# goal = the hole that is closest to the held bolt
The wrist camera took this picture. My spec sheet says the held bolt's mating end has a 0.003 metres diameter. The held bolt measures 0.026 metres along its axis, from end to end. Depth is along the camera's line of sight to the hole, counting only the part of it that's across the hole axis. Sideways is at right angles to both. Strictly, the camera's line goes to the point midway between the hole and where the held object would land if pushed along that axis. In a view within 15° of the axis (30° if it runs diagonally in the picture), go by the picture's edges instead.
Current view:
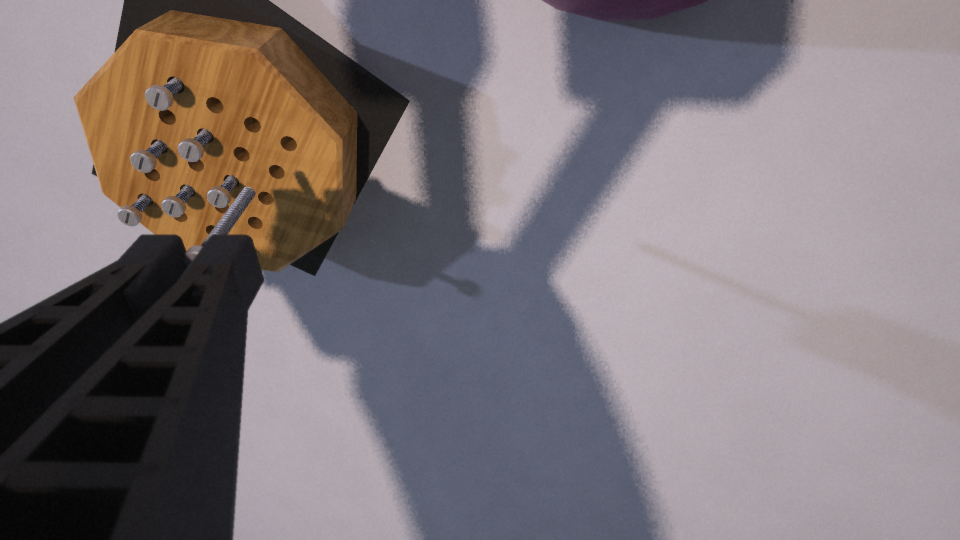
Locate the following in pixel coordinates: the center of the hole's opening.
x=288, y=143

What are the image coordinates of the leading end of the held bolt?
x=249, y=191

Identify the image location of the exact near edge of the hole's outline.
x=292, y=138

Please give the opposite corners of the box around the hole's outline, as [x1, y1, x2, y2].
[280, 136, 296, 151]

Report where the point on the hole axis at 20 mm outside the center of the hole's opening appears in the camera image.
x=261, y=181

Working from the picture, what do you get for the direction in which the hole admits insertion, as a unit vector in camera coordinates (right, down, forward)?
[0.05, -0.62, 0.79]

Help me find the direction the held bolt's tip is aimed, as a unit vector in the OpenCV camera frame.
[0.09, -0.64, 0.76]

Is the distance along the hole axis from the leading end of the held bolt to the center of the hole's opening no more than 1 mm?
No

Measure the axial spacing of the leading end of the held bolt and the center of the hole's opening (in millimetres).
22.8

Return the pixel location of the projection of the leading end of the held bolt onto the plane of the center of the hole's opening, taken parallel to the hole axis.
x=281, y=147

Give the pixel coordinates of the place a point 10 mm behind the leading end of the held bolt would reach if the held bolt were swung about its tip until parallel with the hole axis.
x=232, y=214

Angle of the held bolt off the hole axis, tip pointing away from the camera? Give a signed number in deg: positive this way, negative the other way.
-2.7

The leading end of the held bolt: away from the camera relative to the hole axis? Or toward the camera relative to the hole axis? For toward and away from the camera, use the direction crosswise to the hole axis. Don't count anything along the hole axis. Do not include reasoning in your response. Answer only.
Away

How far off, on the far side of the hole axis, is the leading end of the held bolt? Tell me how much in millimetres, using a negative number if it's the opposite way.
+2.4

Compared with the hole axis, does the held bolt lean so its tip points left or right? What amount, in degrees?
0.1° right
